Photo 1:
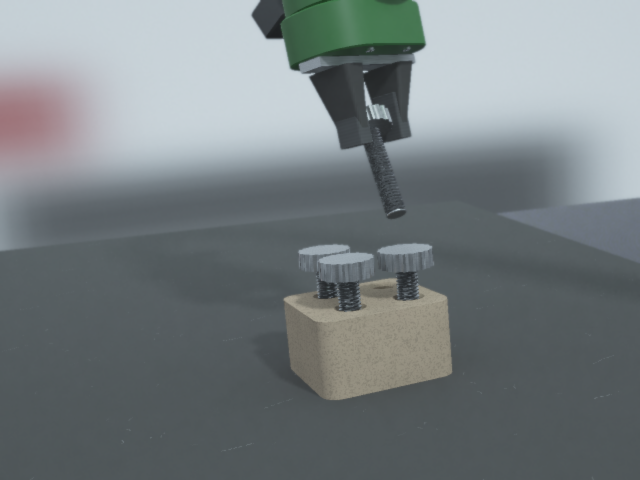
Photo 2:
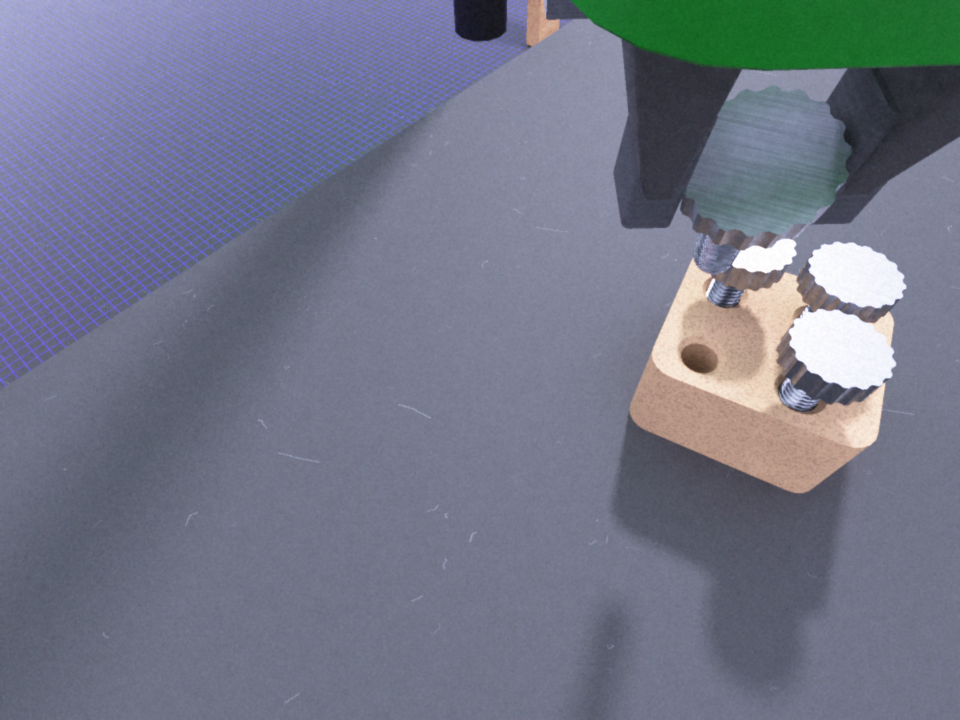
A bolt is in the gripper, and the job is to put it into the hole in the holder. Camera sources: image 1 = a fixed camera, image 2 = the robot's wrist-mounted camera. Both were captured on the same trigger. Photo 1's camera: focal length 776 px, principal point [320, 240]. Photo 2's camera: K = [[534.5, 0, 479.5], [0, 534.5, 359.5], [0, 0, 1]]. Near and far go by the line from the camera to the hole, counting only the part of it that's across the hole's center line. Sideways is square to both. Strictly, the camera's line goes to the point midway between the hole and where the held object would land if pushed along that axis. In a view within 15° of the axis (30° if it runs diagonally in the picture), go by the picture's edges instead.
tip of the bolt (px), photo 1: [396, 214]
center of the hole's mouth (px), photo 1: [382, 285]
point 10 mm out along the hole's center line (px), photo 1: [381, 268]
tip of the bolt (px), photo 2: [713, 255]
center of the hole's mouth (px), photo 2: [701, 354]
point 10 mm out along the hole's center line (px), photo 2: [710, 337]
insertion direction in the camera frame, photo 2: [0.03, 0.56, 0.83]
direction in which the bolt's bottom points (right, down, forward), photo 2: [0.28, 0.09, 0.96]
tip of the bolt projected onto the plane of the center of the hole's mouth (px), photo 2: [677, 335]
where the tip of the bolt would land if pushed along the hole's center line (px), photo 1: [402, 284]

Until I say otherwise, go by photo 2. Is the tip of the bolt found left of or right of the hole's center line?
left

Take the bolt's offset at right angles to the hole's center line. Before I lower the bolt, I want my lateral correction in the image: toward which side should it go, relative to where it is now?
The right.

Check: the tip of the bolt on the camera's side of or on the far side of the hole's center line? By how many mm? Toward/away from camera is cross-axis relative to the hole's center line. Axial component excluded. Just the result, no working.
far side, 4.0 mm

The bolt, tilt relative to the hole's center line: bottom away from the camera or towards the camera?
away

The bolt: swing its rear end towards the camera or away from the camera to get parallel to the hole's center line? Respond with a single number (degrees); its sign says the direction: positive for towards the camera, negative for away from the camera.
-32

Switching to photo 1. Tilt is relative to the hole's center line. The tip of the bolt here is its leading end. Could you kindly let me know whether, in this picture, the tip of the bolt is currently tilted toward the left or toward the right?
The tip is tilted toward the right.
